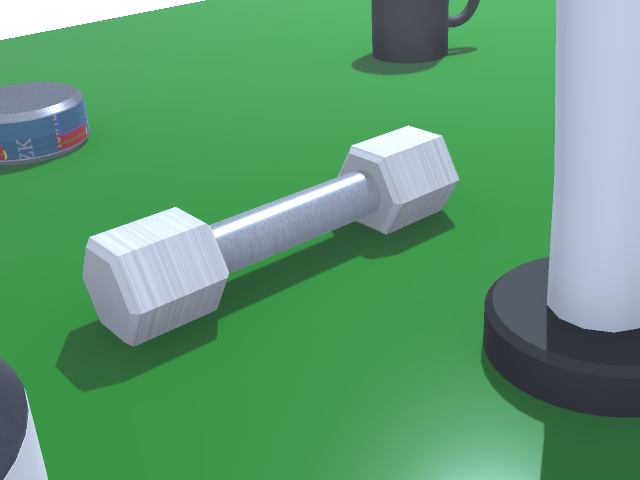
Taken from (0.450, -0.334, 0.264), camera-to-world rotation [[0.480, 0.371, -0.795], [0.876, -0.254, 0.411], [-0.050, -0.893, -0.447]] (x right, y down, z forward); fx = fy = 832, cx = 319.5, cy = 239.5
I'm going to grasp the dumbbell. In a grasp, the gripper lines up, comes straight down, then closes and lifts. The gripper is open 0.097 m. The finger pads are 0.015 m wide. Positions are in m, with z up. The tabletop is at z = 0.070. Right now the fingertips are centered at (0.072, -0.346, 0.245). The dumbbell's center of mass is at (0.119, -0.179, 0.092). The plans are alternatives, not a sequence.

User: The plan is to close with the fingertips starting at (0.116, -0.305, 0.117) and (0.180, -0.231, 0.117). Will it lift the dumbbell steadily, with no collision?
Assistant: No

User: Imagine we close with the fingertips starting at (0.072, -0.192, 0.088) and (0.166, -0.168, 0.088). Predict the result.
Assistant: It's held firmly, and lifts cleanly.

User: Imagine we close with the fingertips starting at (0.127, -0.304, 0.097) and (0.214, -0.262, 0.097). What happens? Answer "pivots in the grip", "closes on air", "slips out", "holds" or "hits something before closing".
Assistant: closes on air

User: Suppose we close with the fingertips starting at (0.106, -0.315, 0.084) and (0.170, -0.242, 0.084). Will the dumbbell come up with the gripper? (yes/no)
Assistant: no

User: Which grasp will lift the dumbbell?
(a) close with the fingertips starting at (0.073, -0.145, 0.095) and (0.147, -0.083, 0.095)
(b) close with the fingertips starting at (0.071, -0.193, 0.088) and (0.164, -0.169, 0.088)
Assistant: (b)

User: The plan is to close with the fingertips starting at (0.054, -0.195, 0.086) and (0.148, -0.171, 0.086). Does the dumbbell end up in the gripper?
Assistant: Yes

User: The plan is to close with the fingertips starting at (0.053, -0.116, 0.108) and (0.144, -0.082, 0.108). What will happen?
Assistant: It slips out of the fingers as they lift.

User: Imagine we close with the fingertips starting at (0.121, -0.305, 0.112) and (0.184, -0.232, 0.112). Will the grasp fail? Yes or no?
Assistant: Yes

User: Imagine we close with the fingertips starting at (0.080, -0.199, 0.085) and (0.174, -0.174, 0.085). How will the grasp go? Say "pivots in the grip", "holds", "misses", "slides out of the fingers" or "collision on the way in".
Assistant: holds
